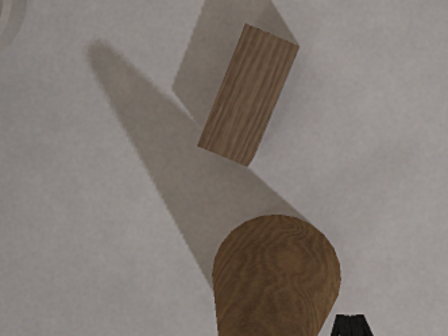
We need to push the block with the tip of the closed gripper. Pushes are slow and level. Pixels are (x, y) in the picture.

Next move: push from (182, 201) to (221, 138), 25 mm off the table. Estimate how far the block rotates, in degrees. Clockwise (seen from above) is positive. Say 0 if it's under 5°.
0
